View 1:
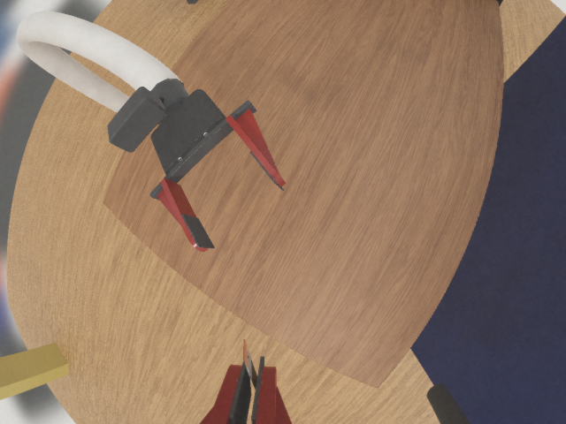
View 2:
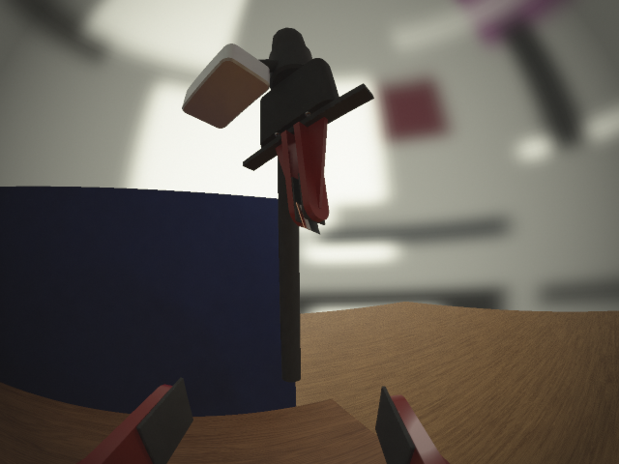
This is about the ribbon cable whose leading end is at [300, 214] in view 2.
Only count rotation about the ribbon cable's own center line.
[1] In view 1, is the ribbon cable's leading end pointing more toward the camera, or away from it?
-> toward
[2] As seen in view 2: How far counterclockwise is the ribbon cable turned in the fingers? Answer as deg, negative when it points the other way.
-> 8
